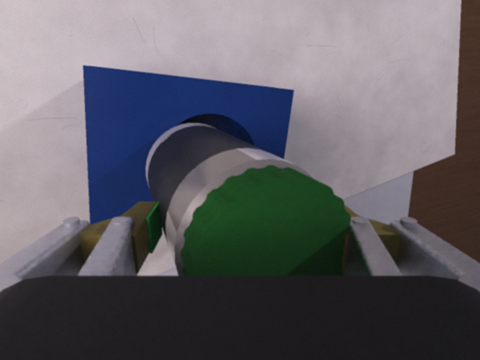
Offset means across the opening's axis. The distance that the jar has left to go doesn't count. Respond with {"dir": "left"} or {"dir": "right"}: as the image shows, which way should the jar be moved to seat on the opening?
{"dir": "right"}
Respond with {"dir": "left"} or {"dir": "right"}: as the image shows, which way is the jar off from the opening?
{"dir": "left"}
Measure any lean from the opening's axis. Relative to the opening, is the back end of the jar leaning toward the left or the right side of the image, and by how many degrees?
Toward the right side, 4 degrees
